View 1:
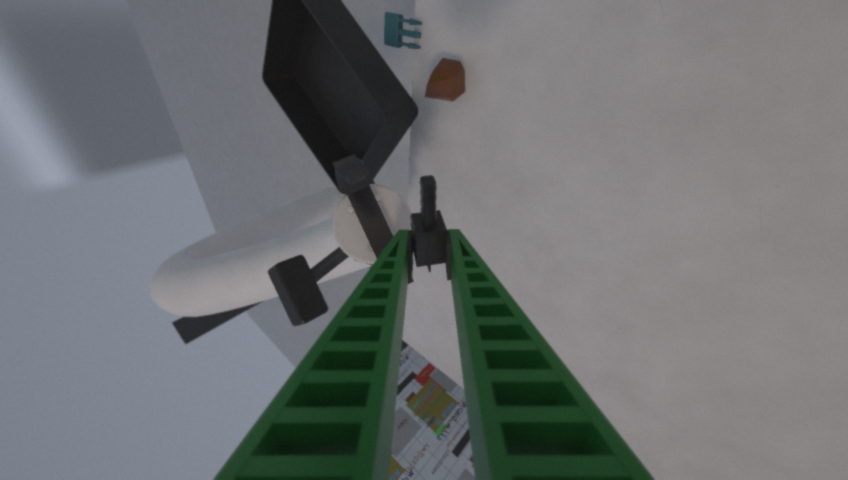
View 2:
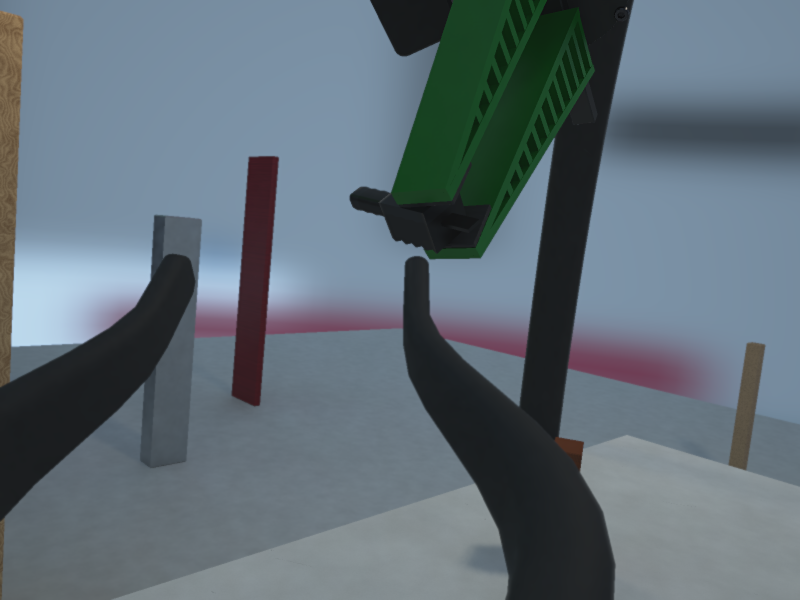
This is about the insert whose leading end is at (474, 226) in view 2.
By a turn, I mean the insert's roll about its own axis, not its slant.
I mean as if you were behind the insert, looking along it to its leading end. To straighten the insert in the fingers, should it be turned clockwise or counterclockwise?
Clockwise

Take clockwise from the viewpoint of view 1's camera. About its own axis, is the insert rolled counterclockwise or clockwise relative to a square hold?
Counterclockwise

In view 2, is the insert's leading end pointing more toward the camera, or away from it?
Toward

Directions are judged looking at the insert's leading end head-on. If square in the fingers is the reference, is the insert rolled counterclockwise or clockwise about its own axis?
Clockwise

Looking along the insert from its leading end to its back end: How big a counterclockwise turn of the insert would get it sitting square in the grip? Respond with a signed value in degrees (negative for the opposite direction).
+10
